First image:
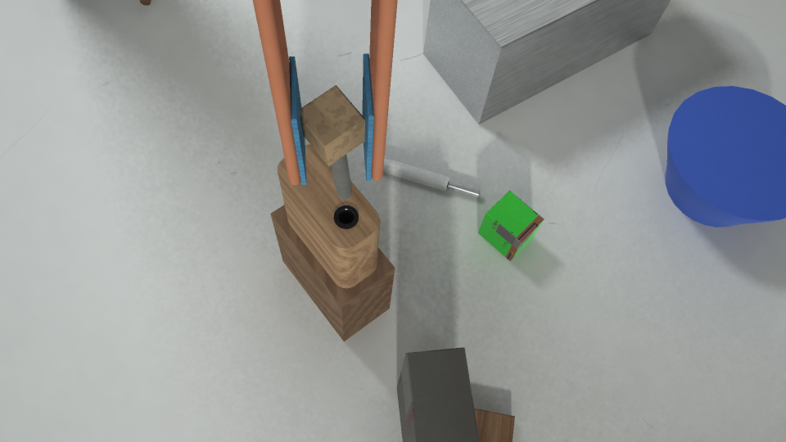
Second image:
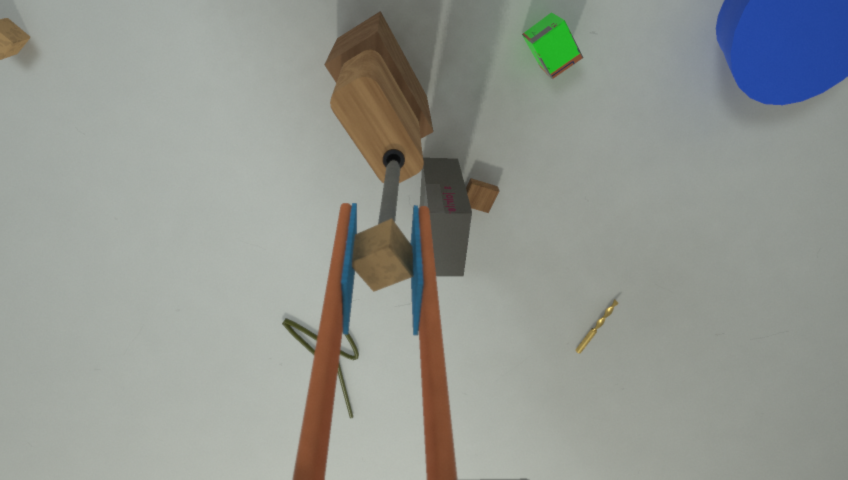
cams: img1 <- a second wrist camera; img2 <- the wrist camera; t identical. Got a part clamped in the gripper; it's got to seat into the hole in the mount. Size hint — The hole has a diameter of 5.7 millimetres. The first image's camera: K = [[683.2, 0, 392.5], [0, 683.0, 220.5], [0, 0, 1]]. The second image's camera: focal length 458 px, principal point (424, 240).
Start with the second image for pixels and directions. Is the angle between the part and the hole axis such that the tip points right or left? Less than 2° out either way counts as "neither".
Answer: Right
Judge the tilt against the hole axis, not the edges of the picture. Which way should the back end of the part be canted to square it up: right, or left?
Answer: It should be canted right.
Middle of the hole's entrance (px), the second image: (393, 160)
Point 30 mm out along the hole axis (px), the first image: (344, 176)
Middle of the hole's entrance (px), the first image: (346, 216)
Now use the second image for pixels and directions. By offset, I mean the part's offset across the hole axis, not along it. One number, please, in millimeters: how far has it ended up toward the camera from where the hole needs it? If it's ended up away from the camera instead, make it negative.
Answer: +3.3 mm
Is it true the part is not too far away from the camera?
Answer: Yes
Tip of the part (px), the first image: (345, 194)
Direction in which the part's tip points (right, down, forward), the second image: [0.01, -0.64, 0.77]
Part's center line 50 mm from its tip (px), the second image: (383, 252)
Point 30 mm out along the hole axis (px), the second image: (393, 197)
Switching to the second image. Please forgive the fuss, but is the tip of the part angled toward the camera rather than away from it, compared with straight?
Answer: Yes
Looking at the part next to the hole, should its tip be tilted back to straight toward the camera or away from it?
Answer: Its tip should be tilted back away from the camera.
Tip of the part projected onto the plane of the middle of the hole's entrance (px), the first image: (345, 208)
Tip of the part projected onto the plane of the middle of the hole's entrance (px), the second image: (393, 152)
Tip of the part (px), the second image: (393, 164)
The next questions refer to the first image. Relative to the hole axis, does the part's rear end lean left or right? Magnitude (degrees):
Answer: Left, 3.2°
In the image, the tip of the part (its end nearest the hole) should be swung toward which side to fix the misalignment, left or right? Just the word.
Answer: left
